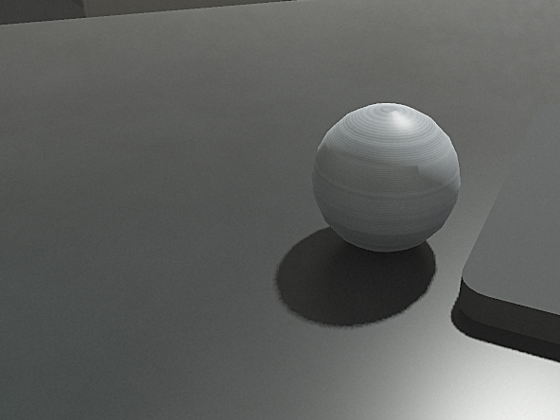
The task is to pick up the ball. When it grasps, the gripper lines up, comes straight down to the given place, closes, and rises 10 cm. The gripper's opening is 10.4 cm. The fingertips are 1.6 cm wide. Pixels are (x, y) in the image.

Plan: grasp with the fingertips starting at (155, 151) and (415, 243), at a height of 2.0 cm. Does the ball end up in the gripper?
No
